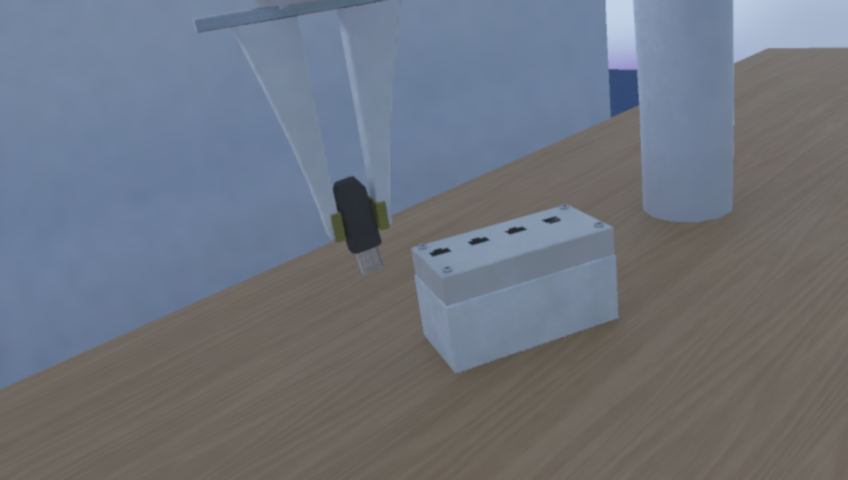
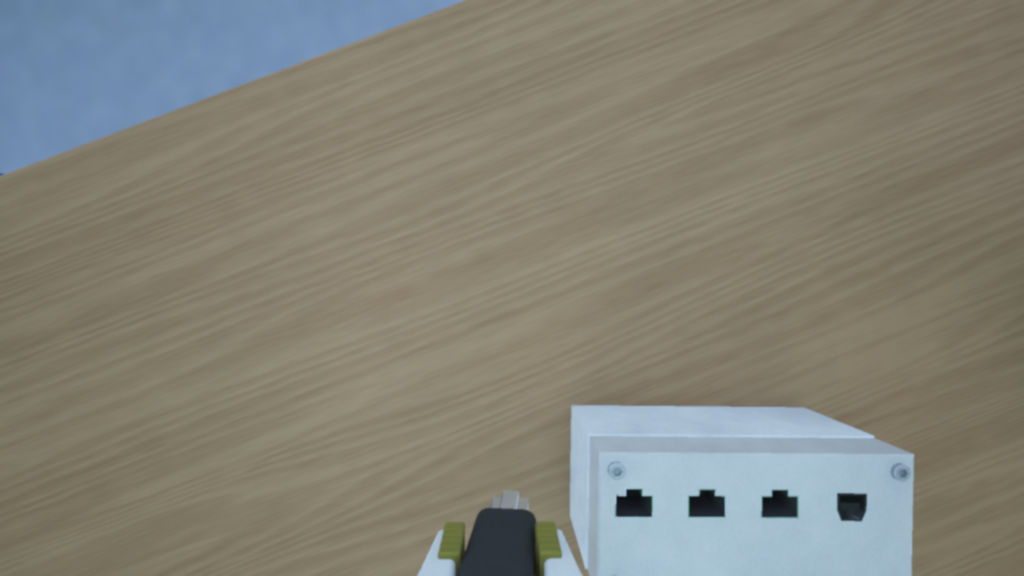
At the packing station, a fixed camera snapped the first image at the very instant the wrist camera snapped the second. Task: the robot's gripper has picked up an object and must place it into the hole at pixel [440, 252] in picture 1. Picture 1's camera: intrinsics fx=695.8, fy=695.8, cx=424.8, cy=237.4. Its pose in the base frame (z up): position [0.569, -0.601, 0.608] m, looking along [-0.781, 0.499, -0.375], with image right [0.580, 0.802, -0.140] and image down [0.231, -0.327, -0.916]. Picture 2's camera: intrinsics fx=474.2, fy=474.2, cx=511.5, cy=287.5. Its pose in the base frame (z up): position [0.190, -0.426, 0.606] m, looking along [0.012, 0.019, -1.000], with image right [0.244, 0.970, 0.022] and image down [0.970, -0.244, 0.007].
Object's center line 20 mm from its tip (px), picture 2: [504, 539]
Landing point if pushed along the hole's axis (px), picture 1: [372, 271]
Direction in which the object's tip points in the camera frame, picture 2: [0.08, 0.00, 1.00]
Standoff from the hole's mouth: 0.8 mm
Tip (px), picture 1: [372, 270]
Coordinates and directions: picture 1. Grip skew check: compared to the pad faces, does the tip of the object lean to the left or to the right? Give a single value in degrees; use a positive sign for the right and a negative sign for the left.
6
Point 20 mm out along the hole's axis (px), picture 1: [435, 219]
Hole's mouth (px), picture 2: [633, 506]
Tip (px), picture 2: [510, 507]
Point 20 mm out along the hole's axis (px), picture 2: [653, 539]
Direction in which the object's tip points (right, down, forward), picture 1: [0.24, 0.89, 0.39]
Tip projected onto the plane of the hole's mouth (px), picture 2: [510, 506]
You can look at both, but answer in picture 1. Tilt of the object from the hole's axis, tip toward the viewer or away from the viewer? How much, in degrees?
1 degree away
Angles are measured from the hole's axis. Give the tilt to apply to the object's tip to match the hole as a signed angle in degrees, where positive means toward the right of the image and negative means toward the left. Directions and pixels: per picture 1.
-6°
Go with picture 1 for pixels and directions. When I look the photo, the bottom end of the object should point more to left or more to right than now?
left
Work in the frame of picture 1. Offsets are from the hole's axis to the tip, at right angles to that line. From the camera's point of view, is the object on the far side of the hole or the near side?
The near side
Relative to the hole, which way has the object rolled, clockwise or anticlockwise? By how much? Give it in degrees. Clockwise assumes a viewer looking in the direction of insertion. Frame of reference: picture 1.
0 degrees
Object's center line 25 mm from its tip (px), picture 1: [360, 229]
